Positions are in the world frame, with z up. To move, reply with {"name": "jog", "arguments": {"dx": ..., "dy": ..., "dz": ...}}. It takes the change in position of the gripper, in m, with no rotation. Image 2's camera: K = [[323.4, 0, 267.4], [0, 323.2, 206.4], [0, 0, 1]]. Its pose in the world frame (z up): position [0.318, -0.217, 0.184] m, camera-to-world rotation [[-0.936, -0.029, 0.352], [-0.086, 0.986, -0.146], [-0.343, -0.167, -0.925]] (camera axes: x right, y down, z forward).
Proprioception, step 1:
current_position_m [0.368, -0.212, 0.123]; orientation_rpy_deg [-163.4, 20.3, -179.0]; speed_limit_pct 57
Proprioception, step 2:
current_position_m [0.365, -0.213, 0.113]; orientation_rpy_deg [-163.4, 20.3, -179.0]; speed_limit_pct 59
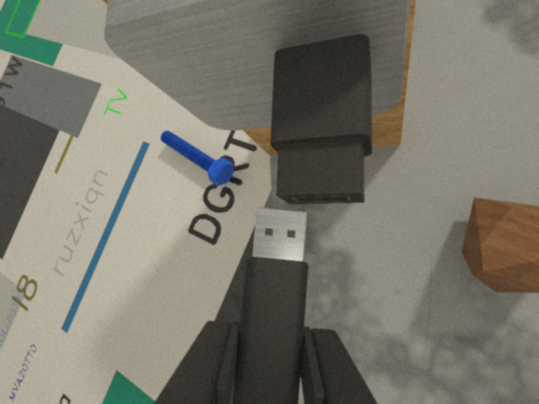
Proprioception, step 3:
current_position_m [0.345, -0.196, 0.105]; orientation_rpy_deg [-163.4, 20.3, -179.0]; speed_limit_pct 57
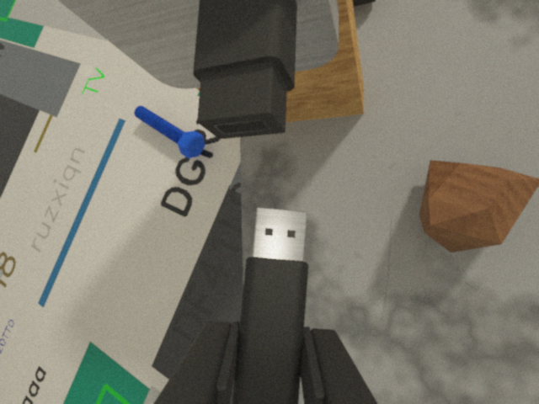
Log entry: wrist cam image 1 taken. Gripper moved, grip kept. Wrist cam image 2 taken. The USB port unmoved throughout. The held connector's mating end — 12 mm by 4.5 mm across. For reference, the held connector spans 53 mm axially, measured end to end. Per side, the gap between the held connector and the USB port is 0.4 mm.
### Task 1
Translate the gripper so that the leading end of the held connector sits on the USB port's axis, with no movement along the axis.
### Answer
{"name": "jog", "arguments": {"dx": 0.011, "dy": 0.000, "dz": 0.003}}
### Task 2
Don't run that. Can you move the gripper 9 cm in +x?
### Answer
{"name": "jog", "arguments": {"dx": 0.090, "dy": 0.000, "dz": 0.000}}
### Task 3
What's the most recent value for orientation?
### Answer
[-163.4, 20.3, -179.0]
